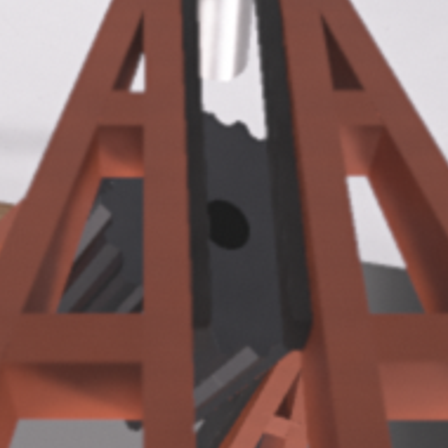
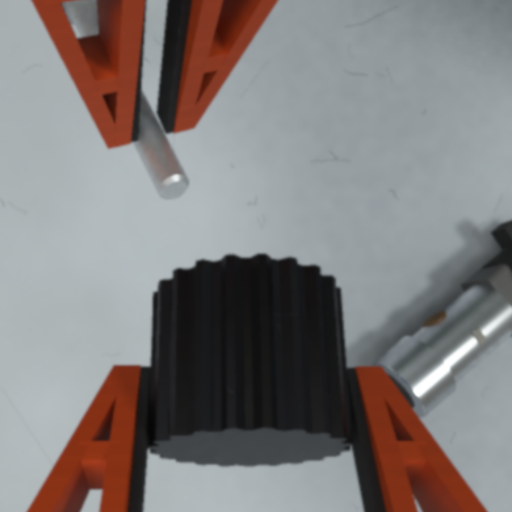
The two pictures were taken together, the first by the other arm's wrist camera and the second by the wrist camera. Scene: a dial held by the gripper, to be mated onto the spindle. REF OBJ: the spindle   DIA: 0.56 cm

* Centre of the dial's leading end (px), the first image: (225, 224)
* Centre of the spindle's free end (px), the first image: (217, 63)
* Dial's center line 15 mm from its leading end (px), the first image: (167, 283)
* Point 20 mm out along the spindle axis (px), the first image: (208, 195)
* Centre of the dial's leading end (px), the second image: (246, 300)
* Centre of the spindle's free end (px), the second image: (175, 190)
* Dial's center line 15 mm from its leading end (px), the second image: (248, 395)
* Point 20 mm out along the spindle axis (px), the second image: (224, 287)
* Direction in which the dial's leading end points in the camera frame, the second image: [-0.01, -0.96, 0.29]
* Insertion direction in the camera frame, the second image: [-0.41, -0.86, 0.31]
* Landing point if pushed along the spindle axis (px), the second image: (186, 183)
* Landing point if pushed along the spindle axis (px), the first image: (238, 70)
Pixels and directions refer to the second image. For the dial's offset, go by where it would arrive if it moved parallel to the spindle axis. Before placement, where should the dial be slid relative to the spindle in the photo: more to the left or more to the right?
It should be slid more to the left.
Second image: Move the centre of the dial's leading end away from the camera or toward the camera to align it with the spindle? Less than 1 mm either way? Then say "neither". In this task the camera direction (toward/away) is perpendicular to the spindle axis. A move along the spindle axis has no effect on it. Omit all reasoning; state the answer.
neither
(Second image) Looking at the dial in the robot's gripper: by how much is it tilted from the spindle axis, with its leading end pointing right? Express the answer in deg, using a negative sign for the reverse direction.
24
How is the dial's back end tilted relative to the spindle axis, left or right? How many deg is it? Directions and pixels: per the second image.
Left, 24 deg
